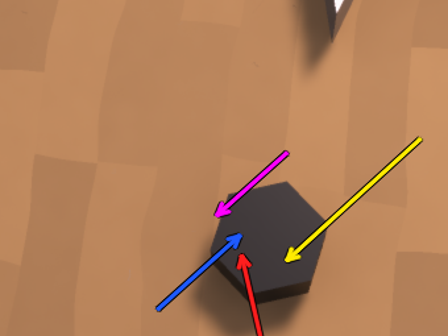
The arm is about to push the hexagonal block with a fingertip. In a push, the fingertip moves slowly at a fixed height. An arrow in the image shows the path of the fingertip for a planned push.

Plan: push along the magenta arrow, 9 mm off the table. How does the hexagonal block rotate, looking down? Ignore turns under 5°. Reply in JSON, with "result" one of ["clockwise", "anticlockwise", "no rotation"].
{"result": "anticlockwise"}
